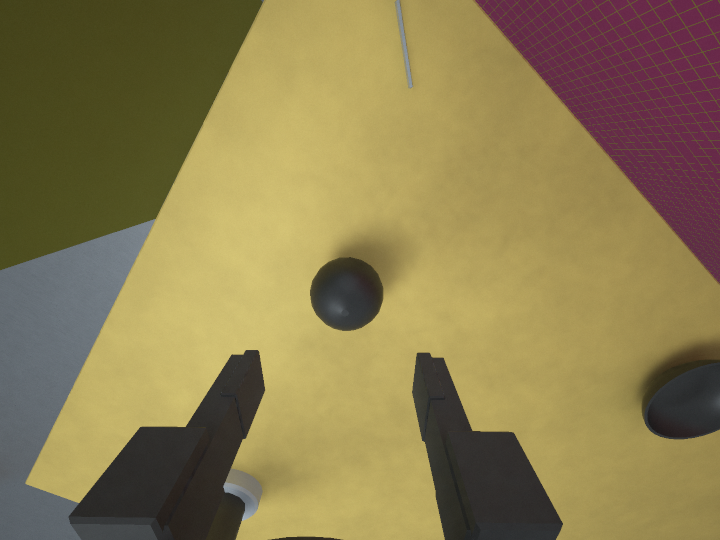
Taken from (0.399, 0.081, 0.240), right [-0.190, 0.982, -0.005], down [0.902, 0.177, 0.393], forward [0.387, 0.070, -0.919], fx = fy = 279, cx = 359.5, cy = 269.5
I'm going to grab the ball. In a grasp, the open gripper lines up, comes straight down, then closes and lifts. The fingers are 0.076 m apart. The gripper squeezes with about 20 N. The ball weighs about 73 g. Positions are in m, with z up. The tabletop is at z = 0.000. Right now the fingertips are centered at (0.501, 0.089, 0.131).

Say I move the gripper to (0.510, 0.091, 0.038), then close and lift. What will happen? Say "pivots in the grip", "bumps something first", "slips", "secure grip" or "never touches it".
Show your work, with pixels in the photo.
Open fingertips: (301, 297) and (393, 298)
Their height above the table: 0.038 m
Way in: clear.
The fingers overlap it by 0.024 m from their tips.
Width at the pads: 0.058 m
Once gripped, the pads press on it about 10° from head-on.
Weight: about 73 g
Center of mass: (347, 293), 0.000 m horizontally from the middle of where it's gripped
The pads can hold that.
Answer: secure grip

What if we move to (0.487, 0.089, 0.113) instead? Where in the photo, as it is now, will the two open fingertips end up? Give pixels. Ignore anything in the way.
(275, 325) and (414, 328)

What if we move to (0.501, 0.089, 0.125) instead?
(266, 362) and (412, 364)

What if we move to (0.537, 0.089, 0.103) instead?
(273, 381) and (391, 383)

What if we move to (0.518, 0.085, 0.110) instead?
(265, 366) and (393, 368)
